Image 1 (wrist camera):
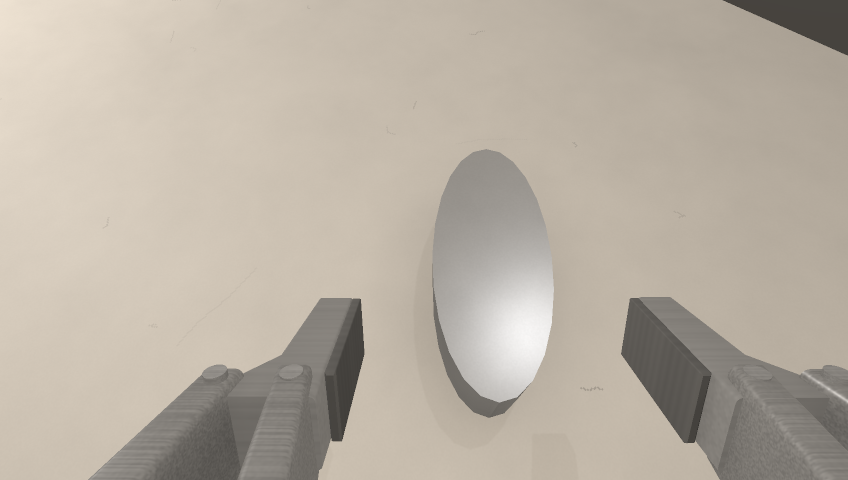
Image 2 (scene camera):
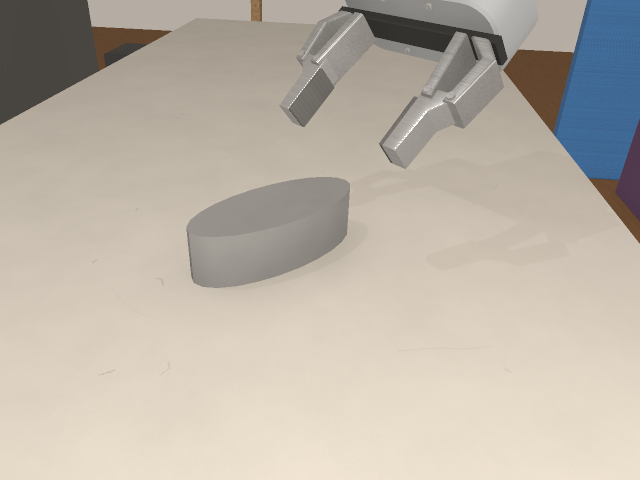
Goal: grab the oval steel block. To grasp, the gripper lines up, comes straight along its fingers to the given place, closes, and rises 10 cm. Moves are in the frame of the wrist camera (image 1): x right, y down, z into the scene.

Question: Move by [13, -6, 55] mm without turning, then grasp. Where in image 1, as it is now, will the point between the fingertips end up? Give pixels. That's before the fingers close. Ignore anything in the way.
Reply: [503, 285]

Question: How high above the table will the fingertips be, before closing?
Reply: 23 mm

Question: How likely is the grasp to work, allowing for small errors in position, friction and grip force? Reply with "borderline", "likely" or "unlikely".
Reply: likely

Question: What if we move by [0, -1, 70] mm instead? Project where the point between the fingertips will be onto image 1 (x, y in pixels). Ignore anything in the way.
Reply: [468, 291]

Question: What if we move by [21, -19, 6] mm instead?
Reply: [561, 259]

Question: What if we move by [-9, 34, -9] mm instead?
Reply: [464, 463]

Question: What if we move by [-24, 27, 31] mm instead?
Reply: [410, 385]

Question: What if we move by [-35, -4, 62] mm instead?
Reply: [387, 288]

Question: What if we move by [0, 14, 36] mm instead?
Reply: [477, 344]

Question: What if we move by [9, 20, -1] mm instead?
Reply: [525, 398]
